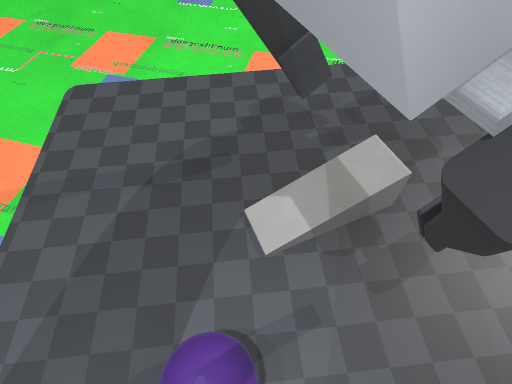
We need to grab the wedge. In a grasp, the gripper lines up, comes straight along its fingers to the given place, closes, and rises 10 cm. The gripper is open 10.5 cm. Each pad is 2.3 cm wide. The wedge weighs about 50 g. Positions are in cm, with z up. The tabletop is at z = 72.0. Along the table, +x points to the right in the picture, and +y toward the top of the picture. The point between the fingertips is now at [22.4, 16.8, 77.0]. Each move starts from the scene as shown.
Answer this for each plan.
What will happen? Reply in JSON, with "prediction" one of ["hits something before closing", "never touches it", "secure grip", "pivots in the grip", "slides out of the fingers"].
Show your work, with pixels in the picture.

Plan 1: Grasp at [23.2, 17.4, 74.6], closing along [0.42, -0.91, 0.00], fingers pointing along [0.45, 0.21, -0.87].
Open fingertips: [323, 112] and [432, 233]
Their height above the table: 2.6 cm
Way in: clear.
The fingers overlap it by 0.6 cm from their tips.
Width at the pads: 3.3 cm
Once gripped, the pads press on it head-on.
Weight: about 50 g
Center of mass: [338, 192]
The pads can hold that.
Answer: {"prediction": "secure grip"}

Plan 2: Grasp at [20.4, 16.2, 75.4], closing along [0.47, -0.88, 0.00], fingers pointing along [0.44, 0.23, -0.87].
Open fingertips: [281, 116] and [394, 244]
Their height above the table: 3.4 cm
Way in: clear.
Between the pads: nothing. They close 1.1 cm short of it.
Answer: {"prediction": "never touches it"}
